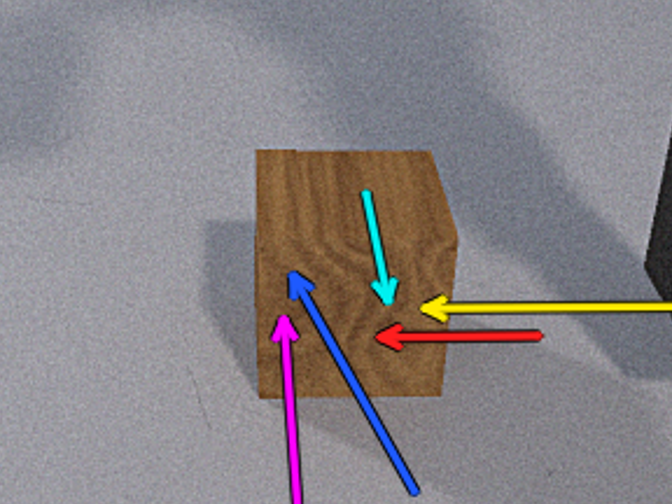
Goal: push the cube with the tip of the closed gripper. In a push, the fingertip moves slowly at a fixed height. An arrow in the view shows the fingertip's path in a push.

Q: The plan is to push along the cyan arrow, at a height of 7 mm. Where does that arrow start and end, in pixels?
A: From (365, 193) to (388, 300)

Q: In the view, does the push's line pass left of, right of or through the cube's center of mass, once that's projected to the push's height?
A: Right of it

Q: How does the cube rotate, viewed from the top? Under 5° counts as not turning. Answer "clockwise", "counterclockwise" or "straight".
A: clockwise
